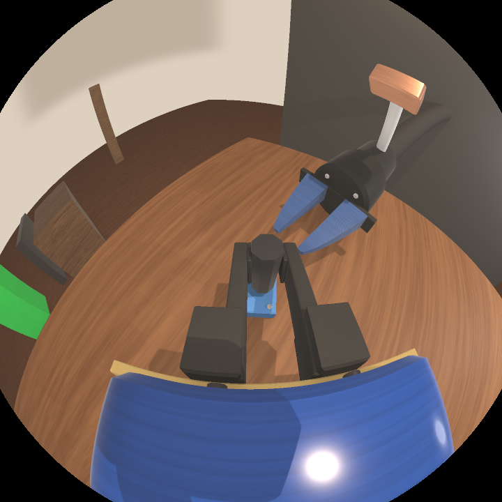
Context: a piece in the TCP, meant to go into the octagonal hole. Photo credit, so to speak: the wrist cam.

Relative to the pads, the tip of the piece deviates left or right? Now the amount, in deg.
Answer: 0°
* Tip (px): (262, 282)
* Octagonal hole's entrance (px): (257, 285)
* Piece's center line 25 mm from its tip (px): (264, 268)
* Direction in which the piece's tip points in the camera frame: [0.00, 0.55, 0.84]
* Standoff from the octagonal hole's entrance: 6.0 mm
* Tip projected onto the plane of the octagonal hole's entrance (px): (261, 285)
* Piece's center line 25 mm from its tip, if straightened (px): (265, 268)
